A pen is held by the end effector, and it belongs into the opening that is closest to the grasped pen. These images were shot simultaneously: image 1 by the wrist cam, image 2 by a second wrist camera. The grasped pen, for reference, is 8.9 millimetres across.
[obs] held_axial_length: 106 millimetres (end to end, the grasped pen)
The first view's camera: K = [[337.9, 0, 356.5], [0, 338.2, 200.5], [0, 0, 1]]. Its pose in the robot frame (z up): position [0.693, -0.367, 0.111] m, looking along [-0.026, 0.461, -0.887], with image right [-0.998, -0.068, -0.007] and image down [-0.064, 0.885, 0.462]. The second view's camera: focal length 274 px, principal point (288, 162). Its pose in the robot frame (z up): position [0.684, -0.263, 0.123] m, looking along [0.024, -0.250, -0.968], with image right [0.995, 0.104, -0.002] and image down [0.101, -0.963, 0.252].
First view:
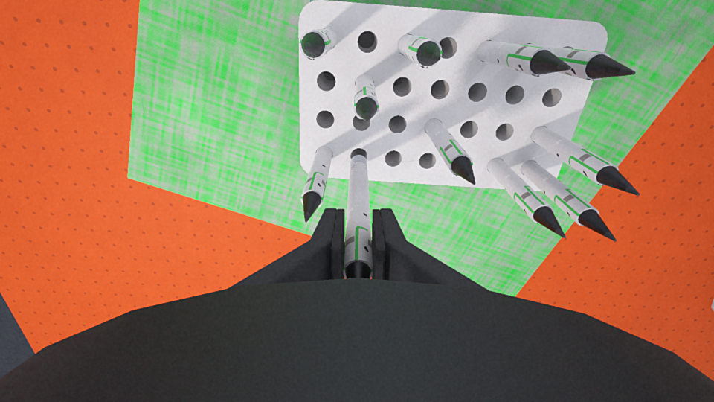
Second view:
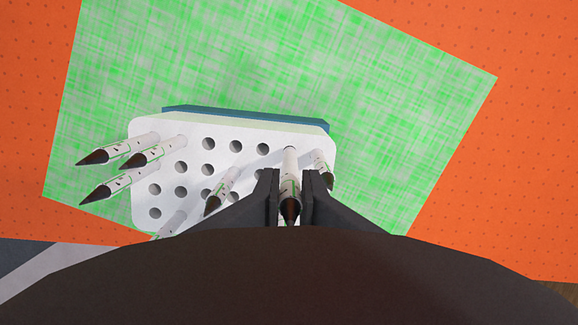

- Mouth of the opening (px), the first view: (358, 156)
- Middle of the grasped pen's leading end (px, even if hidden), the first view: (358, 162)
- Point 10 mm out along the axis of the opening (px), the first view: (358, 163)
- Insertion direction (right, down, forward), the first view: [0.01, -0.46, 0.89]
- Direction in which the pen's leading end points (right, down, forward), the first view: [0.01, -0.46, 0.89]
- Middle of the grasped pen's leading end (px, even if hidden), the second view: (289, 152)
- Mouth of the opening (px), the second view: (289, 152)
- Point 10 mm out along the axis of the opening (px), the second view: (289, 155)
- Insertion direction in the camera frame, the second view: [0.00, -0.25, 0.97]
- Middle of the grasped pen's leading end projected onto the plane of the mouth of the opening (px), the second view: (289, 150)
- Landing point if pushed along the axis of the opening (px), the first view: (358, 157)
